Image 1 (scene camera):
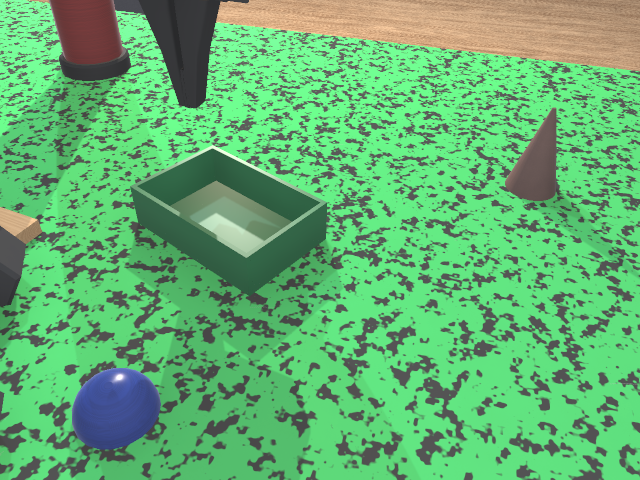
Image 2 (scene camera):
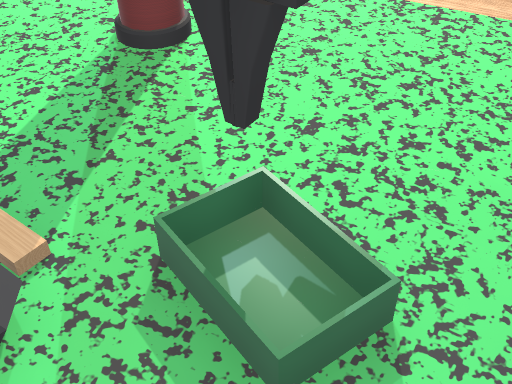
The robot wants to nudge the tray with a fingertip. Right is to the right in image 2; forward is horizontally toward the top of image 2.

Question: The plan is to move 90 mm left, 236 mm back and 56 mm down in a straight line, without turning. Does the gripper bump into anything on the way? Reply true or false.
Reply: false
